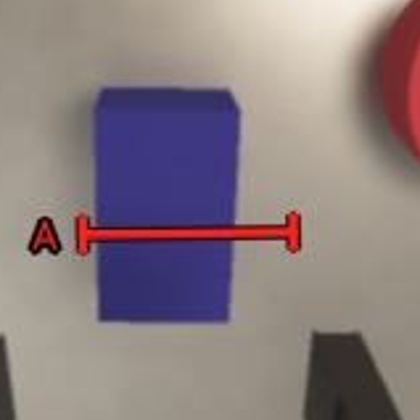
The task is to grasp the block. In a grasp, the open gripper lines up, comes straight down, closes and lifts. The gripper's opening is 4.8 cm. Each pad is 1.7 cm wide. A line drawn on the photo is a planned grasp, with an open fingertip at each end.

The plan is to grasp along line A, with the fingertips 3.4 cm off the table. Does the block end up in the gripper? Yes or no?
No
